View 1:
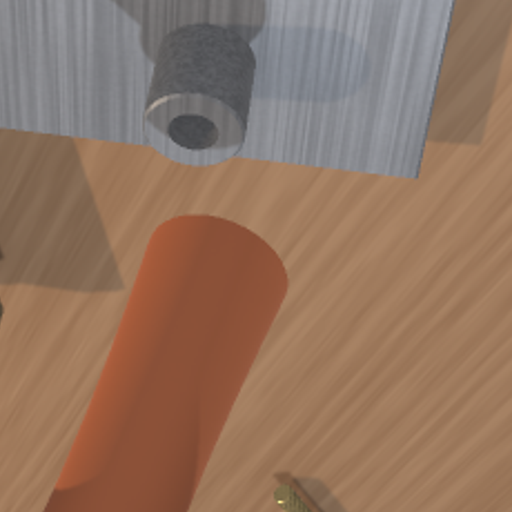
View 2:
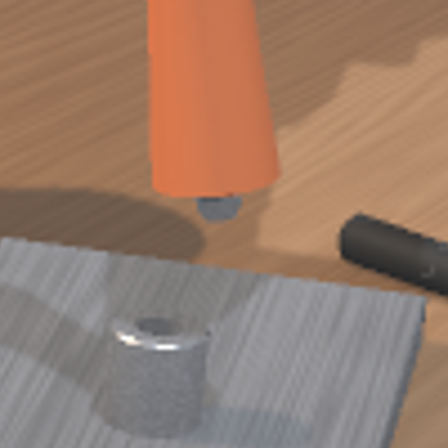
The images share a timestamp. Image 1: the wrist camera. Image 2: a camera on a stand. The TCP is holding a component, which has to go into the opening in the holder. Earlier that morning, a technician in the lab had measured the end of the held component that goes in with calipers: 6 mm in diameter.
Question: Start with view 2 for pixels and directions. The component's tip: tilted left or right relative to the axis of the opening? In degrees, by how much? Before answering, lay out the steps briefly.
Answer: Tip at (219, 217)
20 mm back along its center line: (206, 71)
If it were straight, that would be at (233, 74)
The difference has a component of 27.0 px left
At about 7.58 px/mm, that's 27.0 / 7.58 = 3.6 mm
Its rear end leans asin(3.6 / 20) = 10° that way, so its tip points right
=> 10° right
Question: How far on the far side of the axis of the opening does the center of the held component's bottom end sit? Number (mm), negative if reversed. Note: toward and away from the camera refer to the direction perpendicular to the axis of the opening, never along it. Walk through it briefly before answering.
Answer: View 2: tip at (219, 217), opening at (160, 326)
View 1: tip at (230, 236), opening at (193, 132)
Let g be the gap along the axis, d the offset away from view 2's camera, and s the offset to the right in view 2
s ≈ 6.7 mm
In view 2 it looks 15.3 mm out along the axis: 0.93 g + 0.37 d = 15.3
In view 1 it looks 11.6 mm out along the axis: 0.73 g - 0.67 d - 0.15 s = 11.6
Solving: g = 16.7 mm, d = -0.6 mm
=> -0.6
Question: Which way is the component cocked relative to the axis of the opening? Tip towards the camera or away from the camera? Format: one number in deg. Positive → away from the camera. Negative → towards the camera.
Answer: -4
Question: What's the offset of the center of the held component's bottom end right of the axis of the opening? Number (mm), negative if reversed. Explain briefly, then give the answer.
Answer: Tip at (219, 217), opening at (160, 326)
Gap along the axis ≈ 16.8 mm
Pushed straight in, it lands at (209, 332)
Its miss has a component of 49.4 px right
Scale that way ≈ 7.37 px/mm
Offset = 49.4 / 7.37 = 6.7 mm
=> 6.7
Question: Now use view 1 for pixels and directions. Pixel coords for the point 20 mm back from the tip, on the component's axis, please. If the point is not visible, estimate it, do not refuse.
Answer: (177, 364)
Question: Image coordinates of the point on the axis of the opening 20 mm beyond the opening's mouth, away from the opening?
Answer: (171, 252)
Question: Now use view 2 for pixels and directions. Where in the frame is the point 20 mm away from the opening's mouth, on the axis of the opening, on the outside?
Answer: (172, 188)
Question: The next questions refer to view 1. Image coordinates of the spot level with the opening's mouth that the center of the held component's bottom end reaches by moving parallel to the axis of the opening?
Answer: (244, 136)
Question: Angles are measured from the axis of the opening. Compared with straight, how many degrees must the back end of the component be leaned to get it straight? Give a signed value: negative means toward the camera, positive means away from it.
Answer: +2°
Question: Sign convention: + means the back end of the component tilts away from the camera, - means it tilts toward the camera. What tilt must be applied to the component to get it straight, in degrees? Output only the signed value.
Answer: +2
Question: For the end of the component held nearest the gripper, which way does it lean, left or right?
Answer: left
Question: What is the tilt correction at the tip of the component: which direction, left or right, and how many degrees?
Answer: Left, 11°
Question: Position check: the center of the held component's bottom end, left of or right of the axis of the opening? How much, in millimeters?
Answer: 6.7 mm right
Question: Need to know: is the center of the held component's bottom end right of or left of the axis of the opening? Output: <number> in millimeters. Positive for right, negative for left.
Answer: 6.7
